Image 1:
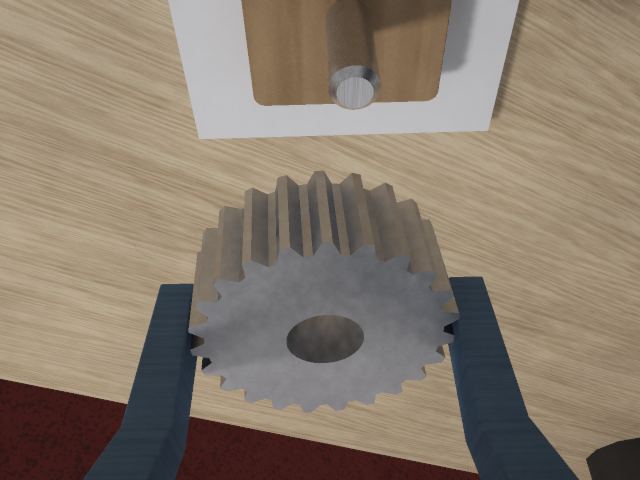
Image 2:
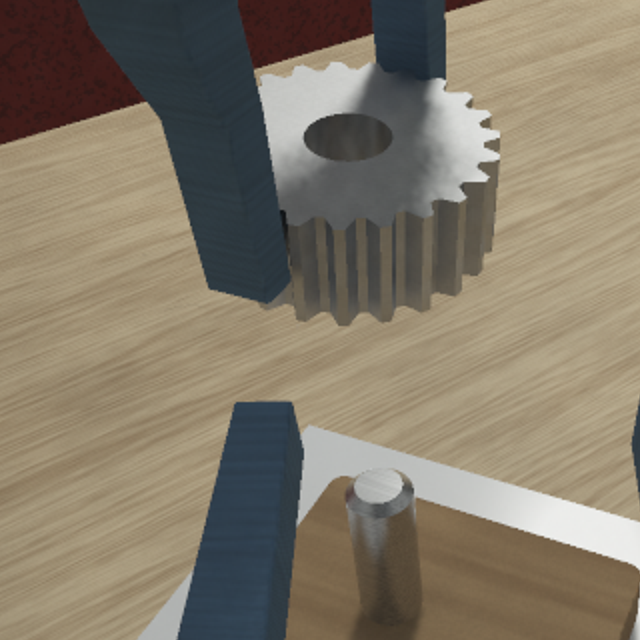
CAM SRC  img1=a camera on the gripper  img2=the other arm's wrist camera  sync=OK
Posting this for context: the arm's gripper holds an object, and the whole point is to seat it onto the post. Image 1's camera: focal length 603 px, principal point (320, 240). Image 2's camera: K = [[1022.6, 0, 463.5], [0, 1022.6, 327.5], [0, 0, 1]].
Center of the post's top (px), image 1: (355, 93)
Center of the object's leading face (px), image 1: (318, 267)
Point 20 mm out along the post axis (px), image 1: (359, 145)
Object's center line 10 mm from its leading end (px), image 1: (322, 305)
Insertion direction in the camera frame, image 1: [-0.02, -0.76, 0.65]
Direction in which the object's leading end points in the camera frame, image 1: [-0.07, -0.68, 0.73]
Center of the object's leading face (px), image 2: (351, 229)
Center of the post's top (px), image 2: (378, 485)
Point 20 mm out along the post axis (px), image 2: (369, 407)
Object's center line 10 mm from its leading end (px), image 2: (349, 180)
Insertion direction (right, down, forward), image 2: [0.03, 0.79, 0.61]
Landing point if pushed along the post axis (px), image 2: (375, 443)
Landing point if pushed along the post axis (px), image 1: (315, 113)
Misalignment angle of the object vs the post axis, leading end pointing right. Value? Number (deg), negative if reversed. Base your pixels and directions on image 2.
-3
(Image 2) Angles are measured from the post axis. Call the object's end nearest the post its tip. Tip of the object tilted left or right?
Left
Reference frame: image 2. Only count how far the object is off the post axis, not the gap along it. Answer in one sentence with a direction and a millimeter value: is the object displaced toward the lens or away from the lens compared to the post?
It is displaced 12 mm away from the lens.
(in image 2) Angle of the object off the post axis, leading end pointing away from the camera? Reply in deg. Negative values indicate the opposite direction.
6
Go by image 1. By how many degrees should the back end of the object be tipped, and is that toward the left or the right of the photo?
3°, toward the left.
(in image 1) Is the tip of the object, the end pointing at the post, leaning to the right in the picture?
No
